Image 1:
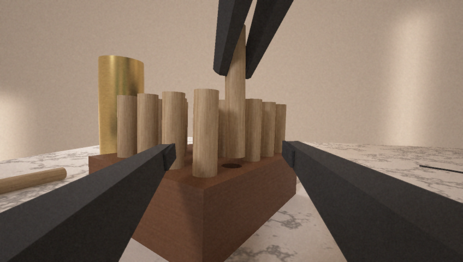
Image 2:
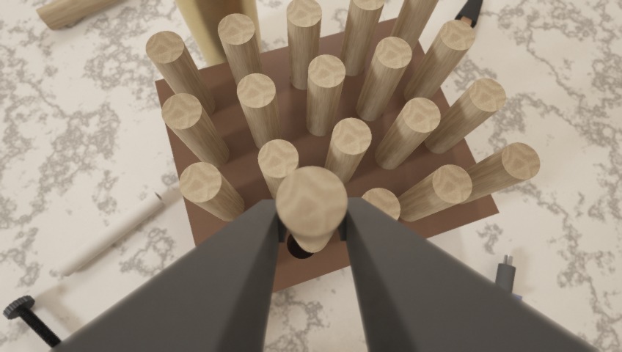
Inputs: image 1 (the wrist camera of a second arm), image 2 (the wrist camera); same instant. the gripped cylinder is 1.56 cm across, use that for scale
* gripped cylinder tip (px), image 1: x=234, y=156
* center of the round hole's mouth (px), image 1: x=231, y=165
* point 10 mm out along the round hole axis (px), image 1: x=232, y=152
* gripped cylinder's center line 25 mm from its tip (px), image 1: x=235, y=124
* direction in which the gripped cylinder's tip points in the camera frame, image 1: [0.00, 1.00, 0.08]
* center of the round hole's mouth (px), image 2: x=302, y=243
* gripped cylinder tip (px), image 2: x=312, y=236
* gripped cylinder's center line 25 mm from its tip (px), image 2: x=312, y=231
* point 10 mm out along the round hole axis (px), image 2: x=302, y=242
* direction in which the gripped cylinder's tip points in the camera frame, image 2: [-0.01, 0.25, 0.97]
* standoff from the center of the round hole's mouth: 6.4 mm
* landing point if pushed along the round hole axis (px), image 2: x=312, y=237
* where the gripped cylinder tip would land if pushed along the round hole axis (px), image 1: x=234, y=164
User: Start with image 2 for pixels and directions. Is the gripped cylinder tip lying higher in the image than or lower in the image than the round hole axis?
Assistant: higher
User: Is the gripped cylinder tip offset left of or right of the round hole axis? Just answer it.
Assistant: right
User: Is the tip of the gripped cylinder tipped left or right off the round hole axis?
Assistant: right
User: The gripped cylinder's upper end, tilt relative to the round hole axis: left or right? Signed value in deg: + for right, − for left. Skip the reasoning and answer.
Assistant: -2
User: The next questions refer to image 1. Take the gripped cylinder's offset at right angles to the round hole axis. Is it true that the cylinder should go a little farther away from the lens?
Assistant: No
